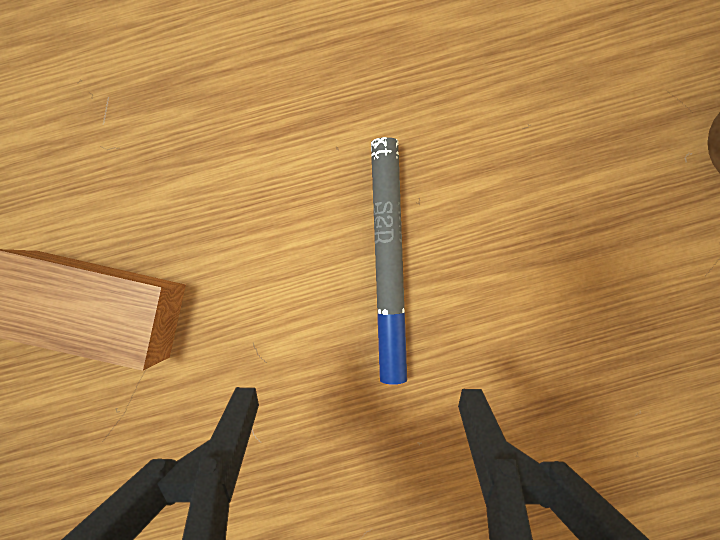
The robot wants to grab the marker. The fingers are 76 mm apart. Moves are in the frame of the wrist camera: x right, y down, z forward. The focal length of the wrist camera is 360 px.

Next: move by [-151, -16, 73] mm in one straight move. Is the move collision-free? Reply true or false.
false
